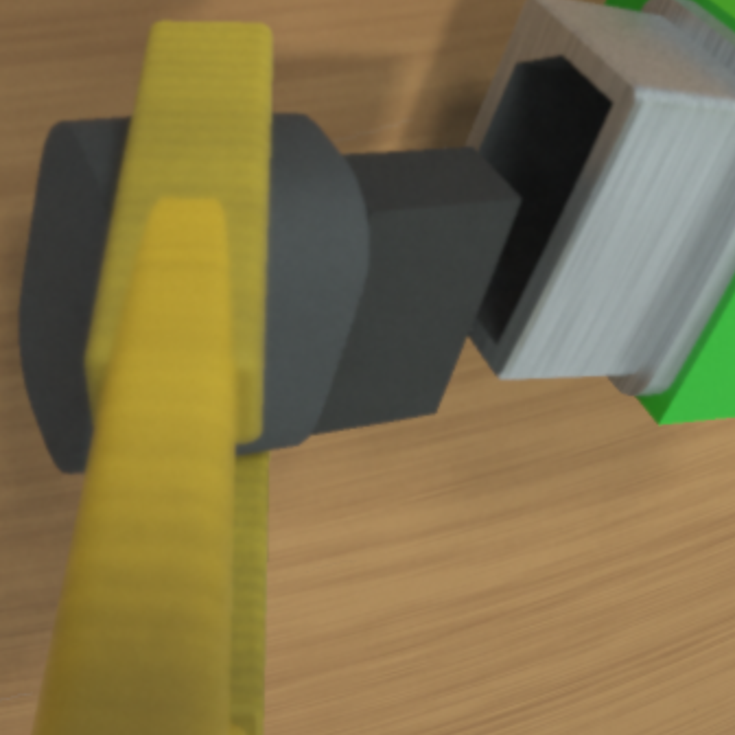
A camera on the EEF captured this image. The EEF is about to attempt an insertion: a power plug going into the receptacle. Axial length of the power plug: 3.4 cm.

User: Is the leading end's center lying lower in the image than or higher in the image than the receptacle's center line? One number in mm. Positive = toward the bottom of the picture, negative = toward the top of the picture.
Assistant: 7
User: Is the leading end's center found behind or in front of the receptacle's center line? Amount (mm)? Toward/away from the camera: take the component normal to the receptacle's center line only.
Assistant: Behind, 6 mm
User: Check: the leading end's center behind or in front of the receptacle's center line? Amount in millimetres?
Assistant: Behind, 6 mm
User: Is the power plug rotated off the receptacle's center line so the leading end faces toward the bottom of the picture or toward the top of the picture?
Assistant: Up
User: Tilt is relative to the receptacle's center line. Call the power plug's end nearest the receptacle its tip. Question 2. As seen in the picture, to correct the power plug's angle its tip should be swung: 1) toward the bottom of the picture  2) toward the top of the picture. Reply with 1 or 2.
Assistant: 1
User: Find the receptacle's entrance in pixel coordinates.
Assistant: [515, 186]
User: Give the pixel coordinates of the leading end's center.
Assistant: [442, 267]
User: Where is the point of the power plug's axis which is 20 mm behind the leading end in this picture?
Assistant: [232, 289]
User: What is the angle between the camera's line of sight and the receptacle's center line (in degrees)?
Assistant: 53°
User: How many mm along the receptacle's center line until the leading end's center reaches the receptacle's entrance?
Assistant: 3 mm
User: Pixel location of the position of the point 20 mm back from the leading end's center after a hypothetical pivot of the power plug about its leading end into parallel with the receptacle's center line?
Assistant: [232, 256]
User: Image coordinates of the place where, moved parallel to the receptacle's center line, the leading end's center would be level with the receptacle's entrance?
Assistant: [472, 268]
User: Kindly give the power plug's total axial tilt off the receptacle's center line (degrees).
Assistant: 8°
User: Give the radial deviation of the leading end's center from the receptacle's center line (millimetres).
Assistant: 9 mm
